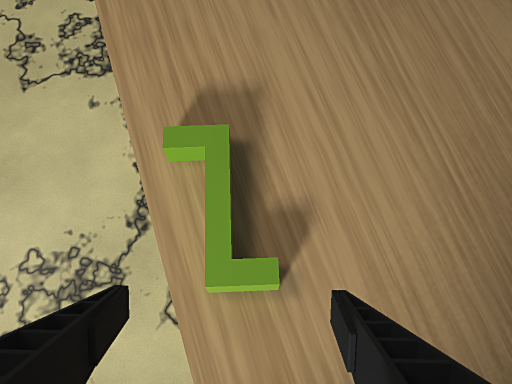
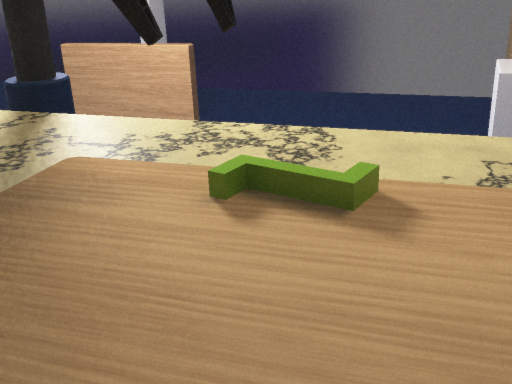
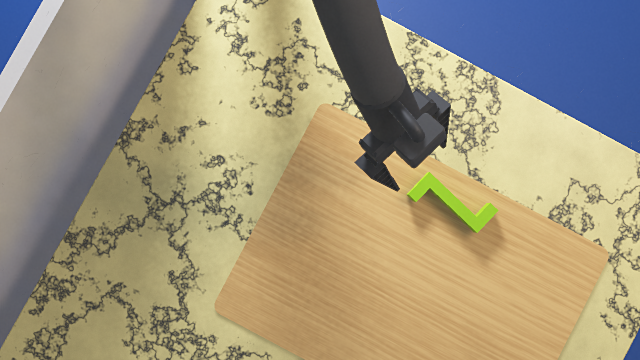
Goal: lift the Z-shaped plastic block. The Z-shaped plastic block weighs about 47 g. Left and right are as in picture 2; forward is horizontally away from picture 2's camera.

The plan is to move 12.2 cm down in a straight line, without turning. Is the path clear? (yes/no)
no
